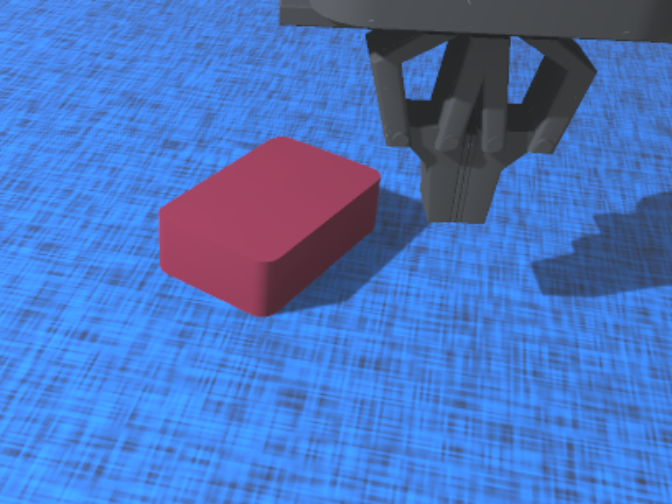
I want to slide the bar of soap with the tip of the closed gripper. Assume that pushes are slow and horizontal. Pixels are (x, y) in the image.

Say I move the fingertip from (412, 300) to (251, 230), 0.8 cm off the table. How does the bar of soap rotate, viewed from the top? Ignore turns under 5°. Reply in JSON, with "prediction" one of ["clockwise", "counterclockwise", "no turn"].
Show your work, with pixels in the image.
In the image, it goes mostly left.
The center of mass is at (273, 218). Projected to the push's height, it's at (272, 227).
The push's line passes below the center of mass.
Pushing left, below the center of mass, turns it clockwise.
Answer: {"prediction": "clockwise"}
